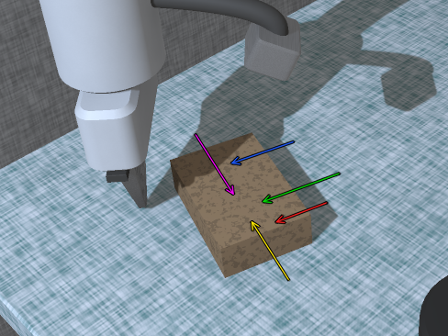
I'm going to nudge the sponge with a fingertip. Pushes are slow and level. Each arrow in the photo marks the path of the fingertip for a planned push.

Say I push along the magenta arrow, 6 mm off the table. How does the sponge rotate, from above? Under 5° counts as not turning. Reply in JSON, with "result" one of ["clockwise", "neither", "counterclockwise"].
{"result": "neither"}
